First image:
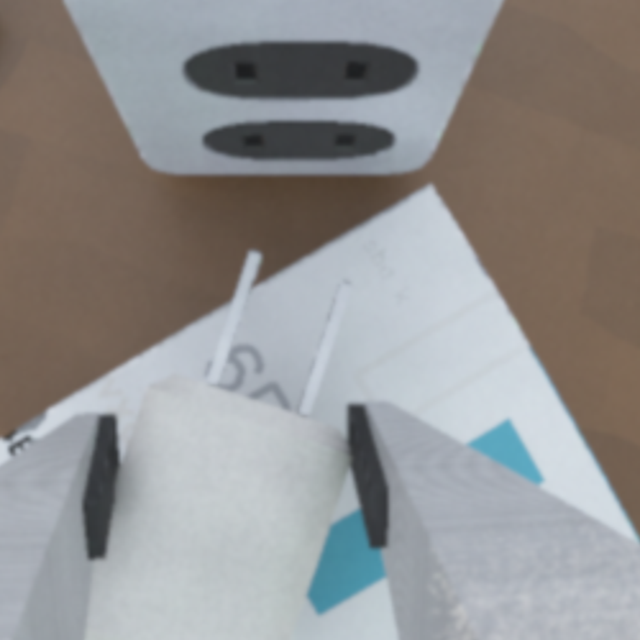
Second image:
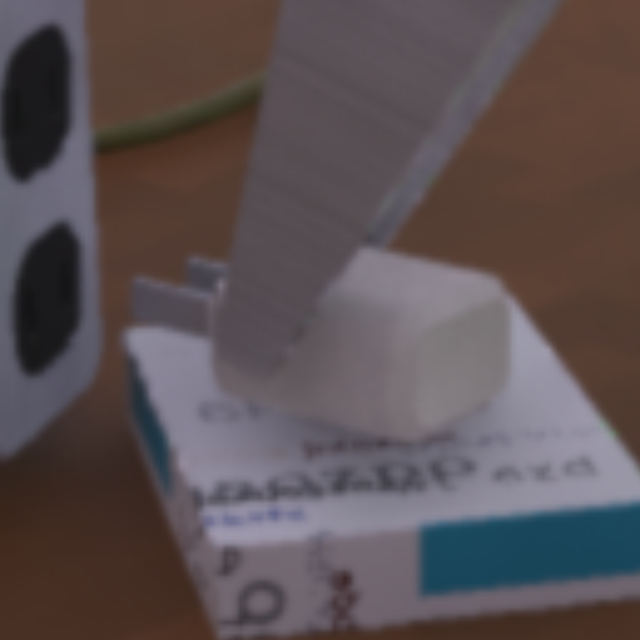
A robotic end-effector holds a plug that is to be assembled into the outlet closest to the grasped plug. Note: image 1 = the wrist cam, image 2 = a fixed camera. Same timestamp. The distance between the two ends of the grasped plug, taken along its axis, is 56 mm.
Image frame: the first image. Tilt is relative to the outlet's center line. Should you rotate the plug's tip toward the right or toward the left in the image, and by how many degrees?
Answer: Toward the left, 18°

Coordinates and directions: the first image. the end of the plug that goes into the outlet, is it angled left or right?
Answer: right

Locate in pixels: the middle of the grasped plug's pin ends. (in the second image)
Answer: [161, 288]

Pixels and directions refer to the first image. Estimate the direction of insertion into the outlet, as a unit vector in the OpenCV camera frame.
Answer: [0.01, -1.00, 0.05]

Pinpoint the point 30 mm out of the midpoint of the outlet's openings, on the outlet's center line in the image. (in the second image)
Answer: [233, 316]

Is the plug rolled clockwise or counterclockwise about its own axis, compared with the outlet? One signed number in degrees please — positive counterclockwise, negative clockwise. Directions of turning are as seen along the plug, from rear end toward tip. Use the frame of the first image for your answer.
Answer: -3

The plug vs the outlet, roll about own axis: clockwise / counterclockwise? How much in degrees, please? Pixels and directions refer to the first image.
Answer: Clockwise, 3°

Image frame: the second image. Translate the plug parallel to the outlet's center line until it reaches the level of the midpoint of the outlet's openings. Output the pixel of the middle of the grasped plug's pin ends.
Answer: [48, 278]

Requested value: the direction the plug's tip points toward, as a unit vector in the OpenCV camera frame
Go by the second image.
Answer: [-0.77, -0.22, 0.60]

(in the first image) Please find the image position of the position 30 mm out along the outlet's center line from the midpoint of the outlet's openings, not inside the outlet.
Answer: [300, 355]

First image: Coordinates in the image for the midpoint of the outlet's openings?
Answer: [299, 142]

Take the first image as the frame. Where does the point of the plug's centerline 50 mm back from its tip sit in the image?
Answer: [181, 621]

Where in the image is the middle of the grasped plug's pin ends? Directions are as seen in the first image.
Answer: [300, 268]

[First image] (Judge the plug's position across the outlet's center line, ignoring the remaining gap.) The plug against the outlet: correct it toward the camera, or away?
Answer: away

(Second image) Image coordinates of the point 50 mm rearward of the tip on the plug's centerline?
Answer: [430, 354]

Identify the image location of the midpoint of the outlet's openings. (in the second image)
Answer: [49, 299]

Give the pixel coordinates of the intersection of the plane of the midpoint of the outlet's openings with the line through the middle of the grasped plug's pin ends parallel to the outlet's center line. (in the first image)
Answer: [299, 135]
